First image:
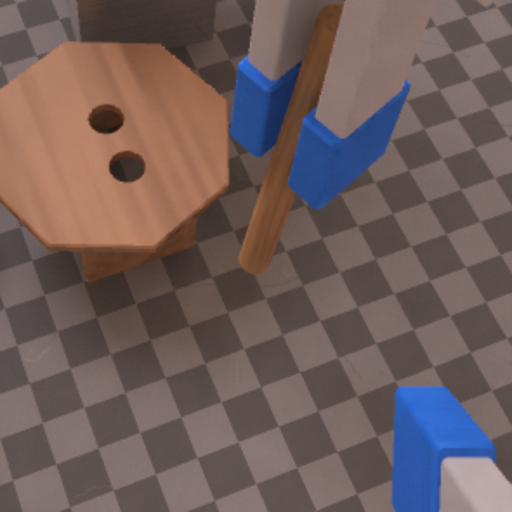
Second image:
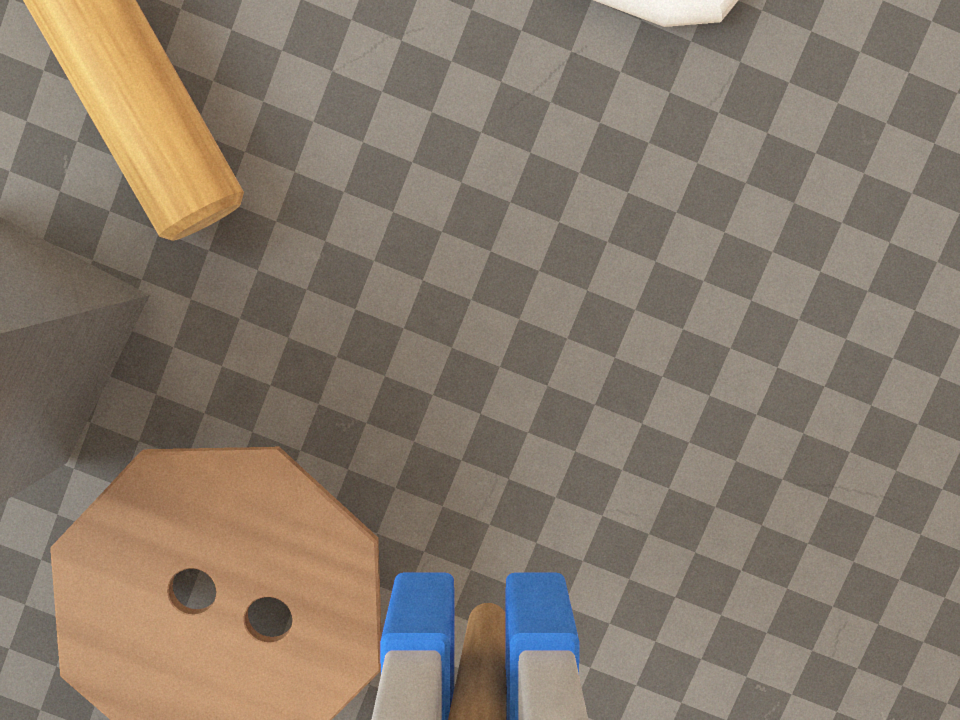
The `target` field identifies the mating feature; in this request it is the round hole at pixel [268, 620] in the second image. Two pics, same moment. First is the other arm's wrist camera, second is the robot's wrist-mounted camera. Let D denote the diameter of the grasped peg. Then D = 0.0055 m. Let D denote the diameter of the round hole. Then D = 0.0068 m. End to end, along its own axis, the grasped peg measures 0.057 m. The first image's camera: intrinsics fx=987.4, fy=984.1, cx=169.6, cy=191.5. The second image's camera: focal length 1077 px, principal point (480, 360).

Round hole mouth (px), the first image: (127, 166)
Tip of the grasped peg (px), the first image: (254, 260)
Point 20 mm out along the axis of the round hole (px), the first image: (124, 106)
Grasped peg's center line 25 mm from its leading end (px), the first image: (285, 171)
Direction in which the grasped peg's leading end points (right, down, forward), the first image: [-0.13, 0.60, 0.79]
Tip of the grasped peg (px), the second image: (488, 622)
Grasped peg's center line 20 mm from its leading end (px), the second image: (484, 656)
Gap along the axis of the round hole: 5.0 mm
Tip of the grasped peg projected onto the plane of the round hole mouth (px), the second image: (487, 609)
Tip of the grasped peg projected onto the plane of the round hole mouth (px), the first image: (251, 272)
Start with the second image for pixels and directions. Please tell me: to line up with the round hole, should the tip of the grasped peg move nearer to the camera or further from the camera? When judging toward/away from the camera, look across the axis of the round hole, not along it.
Further
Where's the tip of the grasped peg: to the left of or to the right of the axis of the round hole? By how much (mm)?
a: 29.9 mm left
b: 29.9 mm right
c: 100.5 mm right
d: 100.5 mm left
b
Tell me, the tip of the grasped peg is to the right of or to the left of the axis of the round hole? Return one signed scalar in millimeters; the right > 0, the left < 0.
29.9
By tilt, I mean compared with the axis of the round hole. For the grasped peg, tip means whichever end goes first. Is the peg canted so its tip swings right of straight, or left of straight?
Right
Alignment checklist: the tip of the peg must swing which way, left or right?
left
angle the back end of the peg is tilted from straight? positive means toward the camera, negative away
+9.6°
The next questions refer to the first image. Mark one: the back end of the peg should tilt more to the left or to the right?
left
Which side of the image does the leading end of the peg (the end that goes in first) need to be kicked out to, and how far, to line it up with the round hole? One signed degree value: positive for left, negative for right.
-5.7°
